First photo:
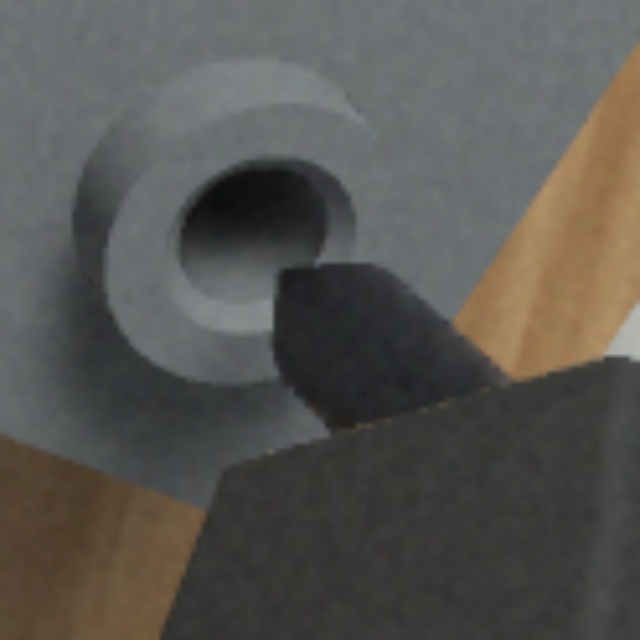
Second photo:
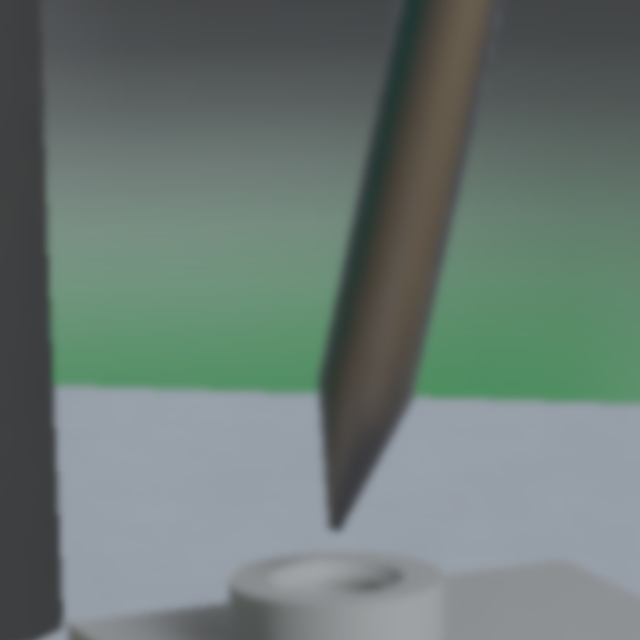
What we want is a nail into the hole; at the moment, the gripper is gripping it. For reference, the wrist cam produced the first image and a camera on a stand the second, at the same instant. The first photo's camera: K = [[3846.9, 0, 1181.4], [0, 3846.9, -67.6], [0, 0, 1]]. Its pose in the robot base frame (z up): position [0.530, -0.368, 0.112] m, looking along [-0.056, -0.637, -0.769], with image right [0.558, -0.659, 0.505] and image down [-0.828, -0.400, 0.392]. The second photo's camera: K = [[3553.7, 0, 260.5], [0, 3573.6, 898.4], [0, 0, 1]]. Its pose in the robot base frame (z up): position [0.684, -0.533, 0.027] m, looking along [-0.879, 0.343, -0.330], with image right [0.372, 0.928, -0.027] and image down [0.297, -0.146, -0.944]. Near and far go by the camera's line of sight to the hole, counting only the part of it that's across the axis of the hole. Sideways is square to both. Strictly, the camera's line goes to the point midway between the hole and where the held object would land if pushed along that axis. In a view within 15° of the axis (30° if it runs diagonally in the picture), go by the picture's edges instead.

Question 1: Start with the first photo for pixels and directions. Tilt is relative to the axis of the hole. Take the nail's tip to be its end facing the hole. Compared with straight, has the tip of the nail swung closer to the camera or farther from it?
farther
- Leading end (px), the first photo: [286, 278]
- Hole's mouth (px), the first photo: [260, 245]
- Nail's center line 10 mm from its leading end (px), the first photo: [354, 342]
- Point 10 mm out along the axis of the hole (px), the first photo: [341, 359]
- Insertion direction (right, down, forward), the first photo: [-0.51, -0.39, 0.77]
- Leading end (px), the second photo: [334, 529]
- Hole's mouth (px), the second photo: [336, 577]
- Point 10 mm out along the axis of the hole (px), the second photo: [332, 415]
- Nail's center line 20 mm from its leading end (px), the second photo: [404, 209]
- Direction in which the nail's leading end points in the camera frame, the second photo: [-0.20, 0.89, 0.40]
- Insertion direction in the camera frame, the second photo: [0.03, 0.94, 0.33]
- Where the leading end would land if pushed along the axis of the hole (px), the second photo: [335, 577]
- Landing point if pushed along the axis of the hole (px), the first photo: [263, 244]
